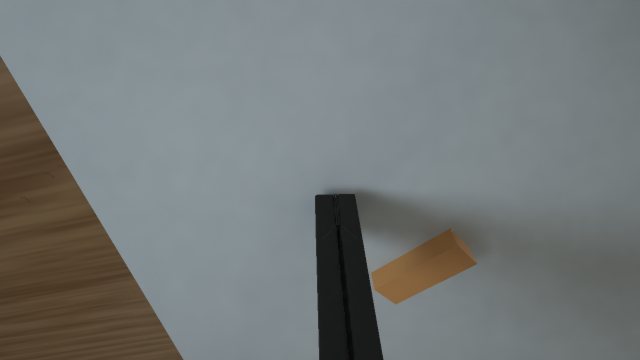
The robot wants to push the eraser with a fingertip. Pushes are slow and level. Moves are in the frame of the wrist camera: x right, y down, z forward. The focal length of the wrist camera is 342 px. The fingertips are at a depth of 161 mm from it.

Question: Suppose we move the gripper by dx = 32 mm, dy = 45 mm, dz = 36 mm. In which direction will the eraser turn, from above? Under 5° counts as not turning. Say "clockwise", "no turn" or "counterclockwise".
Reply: counterclockwise

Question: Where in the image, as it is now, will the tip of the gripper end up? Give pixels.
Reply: (387, 285)

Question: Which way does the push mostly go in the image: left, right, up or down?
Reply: down

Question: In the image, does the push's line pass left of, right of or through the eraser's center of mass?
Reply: Left of it

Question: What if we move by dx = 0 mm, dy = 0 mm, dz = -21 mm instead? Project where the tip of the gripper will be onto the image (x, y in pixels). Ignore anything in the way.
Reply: (336, 218)
